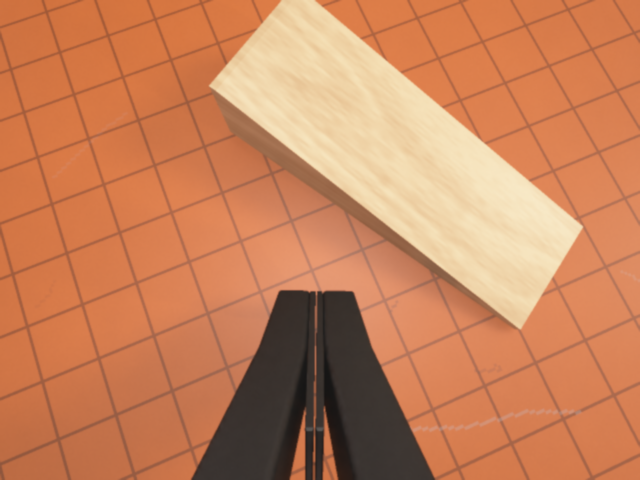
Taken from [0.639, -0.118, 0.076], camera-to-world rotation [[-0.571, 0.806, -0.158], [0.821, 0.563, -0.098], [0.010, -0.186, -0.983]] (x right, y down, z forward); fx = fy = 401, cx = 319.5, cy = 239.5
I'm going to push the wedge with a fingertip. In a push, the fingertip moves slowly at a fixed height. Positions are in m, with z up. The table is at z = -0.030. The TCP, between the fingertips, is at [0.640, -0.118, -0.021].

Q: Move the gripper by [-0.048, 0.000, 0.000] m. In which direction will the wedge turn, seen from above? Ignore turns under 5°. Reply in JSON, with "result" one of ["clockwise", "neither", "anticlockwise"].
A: {"result": "anticlockwise"}

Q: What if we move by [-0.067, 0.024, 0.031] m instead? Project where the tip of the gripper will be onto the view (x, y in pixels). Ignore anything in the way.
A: [634, 87]

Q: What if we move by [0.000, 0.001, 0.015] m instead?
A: [319, 318]
